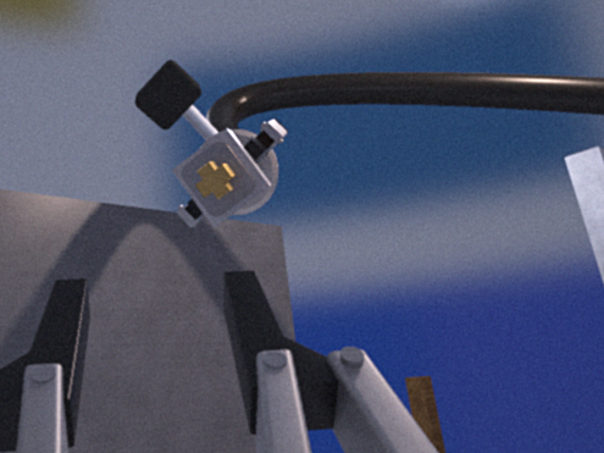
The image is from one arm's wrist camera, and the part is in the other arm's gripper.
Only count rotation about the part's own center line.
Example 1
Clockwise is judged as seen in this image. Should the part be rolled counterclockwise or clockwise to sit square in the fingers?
counterclockwise
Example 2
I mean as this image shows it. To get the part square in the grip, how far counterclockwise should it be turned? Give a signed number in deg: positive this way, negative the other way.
8
